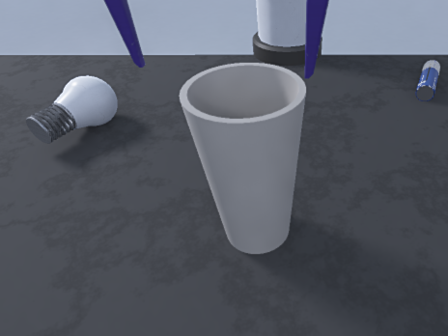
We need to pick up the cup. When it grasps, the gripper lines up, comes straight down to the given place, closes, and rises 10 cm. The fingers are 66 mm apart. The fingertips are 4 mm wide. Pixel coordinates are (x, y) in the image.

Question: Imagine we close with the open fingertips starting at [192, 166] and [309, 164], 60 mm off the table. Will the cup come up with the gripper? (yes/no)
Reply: yes
